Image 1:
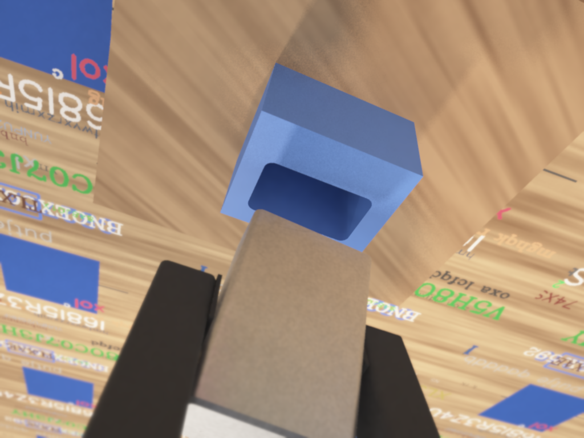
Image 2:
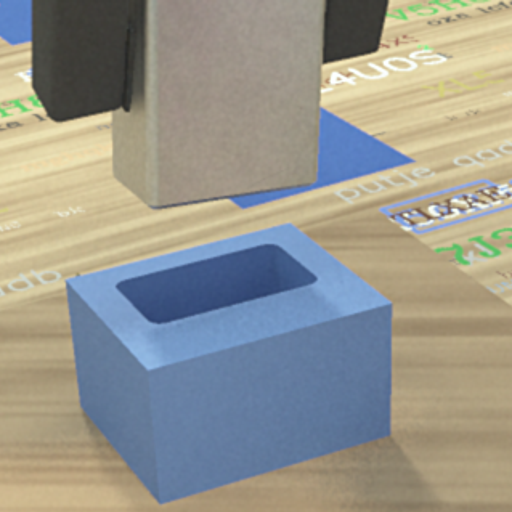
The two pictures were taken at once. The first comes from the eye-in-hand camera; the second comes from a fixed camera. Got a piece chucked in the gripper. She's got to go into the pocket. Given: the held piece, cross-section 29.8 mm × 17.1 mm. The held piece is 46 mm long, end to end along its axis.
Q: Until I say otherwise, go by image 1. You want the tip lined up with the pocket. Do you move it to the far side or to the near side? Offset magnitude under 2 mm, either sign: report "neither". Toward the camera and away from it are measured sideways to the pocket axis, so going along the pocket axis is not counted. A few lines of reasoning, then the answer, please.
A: Image 1: tip at [303, 251], pocket at [308, 204]
Image 2: tip at [214, 182], pocket at [216, 282]
Let g be the gap along the axis, d the offset away from image 1's camera, and s the offset to the right in image 1
s ≈ -0.1 mm
In image 1 it looks 11.4 mm out along the axis: 0.67 g + 0.74 d = 11.4
In image 2 it looks 0.7 mm across the axis (right is positive): -0.67 d - 0.74 s = 0.7
Solving: g = 18.0 mm, d = -0.9 mm
Answer: neither
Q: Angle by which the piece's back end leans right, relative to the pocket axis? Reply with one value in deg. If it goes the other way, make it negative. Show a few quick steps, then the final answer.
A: Tip at [303, 251]
30 mm back along its center line: [276, 363]
If it were straight, that would be at [290, 365]
The difference has a component of 13.5 px left
At about 5.11 px/mm, that's 13.5 / 5.11 = 2.6 mm
Its back end leans asin(2.6 / 30) = 5° that way, so its tip points right
Answer: -5
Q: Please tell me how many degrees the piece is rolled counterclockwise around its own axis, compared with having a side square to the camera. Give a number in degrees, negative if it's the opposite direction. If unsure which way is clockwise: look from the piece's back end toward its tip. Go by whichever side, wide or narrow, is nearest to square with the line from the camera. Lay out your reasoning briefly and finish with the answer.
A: Across its tip, its midline runs from [250, 228] to [354, 272]
Square to the camera, that would run from [247, 237] to [359, 264]
So it's rolled about 14° clockwise
Answer: -14
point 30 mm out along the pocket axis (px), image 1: [298, 293]
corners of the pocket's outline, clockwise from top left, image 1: [267, 160], [375, 201], [344, 242], [245, 207]
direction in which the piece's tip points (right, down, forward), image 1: [0.19, -0.68, 0.71]
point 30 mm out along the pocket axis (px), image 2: [205, 109]
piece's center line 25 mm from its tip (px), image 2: [216, 24]
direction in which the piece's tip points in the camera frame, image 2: [0.00, 0.84, 0.54]
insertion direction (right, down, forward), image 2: [0.06, 0.81, 0.59]
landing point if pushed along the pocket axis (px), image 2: [220, 283]
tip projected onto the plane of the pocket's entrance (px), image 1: [308, 201]
